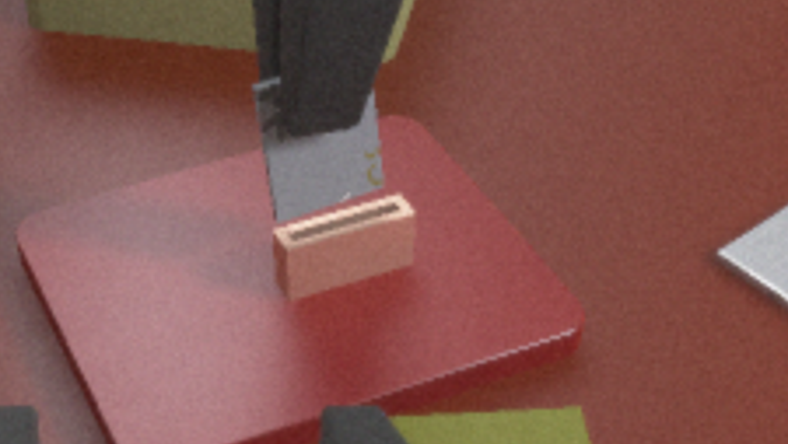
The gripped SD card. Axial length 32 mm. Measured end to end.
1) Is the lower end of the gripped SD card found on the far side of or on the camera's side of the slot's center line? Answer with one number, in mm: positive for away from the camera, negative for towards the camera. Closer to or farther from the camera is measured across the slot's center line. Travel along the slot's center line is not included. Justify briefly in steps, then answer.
Lower end at [329, 203], slot at [344, 221]
Gap along the axis ≈ 3.0 mm
Pushed straight in, it lands at [329, 214]
Its miss has a component of 6.6 px away from the camera
Scale that way ≈ 3.0 px/mm
Offset = 6.6 / 3.0 = 2.2 mm
Final answer: 2.2
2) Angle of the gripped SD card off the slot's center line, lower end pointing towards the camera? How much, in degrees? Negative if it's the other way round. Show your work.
If it were straight, the gripped SD card would be seen about 52° from end-on
It's seen about 55° from end-on
Its top leans 55 - 52 = 3° away from the camera, so its lower end points towards the camera
Final answer: 3
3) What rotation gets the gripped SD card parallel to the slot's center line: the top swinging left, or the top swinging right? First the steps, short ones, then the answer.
Lower end at [329, 203]
10 mm back along its center line: [324, 163]
If it were straight, that would be at [329, 164]
The difference has a component of 5.4 px left
At about 4.97 px/mm, that's 5.4 / 4.97 = 1.1 mm
Its top leans asin(1.1 / 10) = 6° that way, so its lower end points right
Final answer: right
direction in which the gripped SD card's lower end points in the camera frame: [0.17, 0.72, 0.68]
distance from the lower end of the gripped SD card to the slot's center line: 3.8 mm
